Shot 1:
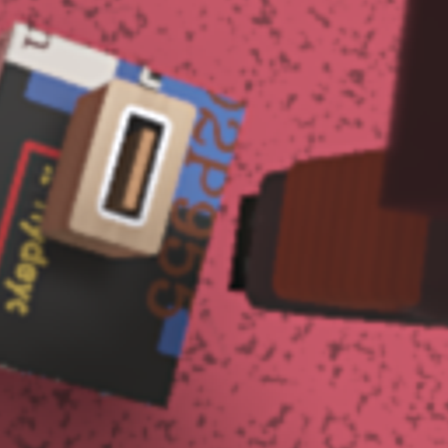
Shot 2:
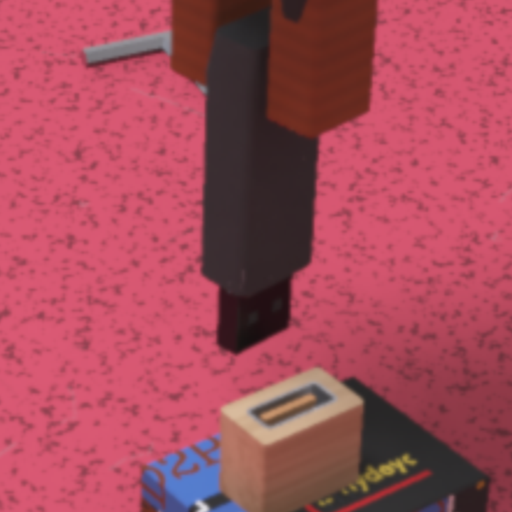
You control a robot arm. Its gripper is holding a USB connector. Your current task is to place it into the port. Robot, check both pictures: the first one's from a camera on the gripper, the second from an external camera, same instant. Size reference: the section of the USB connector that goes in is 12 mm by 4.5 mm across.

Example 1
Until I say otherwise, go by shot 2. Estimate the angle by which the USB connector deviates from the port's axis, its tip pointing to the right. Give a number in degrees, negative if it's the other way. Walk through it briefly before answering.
Tip at (253, 337)
50 mm back along its center line: (266, 36)
If it were straight, that would be at (262, 40)
The difference has a component of 4.3 px to the right
At about 7.1 px/mm, that's 4.3 / 7.1 = 0.6 mm
Its tail end leans asin(0.6 / 50) = 1° that way, so its tip points to the left
So: -1

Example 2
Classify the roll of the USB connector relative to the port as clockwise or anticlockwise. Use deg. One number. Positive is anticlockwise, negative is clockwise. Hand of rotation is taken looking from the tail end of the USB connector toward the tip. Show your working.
Across its tip, its midline runs from (242, 331) to (263, 342)
Matched to the port, that would run from (244, 330) to (262, 343)
So it's rolled about 8° anticlockwise
So: 8

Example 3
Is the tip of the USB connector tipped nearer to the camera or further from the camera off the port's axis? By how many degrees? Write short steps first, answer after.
If it were straight, the USB connector would be seen about 56° from end-on
It's seen about 57° from end-on
Its tail end leans 57 - 56 = 1° further from the camera, so its tip points nearer to the camera
So: 1° nearer

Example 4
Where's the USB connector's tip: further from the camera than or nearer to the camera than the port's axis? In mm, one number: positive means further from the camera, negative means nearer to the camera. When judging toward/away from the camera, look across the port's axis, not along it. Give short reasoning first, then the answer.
Shot 2: tip at (253, 337), port at (292, 405)
Shot 1: tip at (249, 245), port at (134, 166)
Let g be the gap along the axis, d the offset away from shot 2's camera, and s the offset to the right in shot 2
s ≈ -6.3 mm
In shot 2 it looks 10.3 mm out along the axis: 0.81 g + 0.58 d + 0.01 s = 10.3
In shot 1 it looks 13.1 mm across the axis (down is positive): 0.95 d + 0.32 s = 13.1
Solving: g = 1.4 mm, d = 15.9 mm
So: 15.9
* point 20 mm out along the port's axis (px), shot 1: (192, 149)
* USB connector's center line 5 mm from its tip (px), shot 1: (266, 245)
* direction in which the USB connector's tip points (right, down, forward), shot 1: [-0.54, 0.00, 0.84]
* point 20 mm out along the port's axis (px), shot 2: (297, 292)
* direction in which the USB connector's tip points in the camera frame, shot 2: [0.00, 0.77, 0.64]
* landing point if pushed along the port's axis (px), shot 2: (253, 343)
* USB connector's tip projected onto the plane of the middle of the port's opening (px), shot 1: (245, 245)
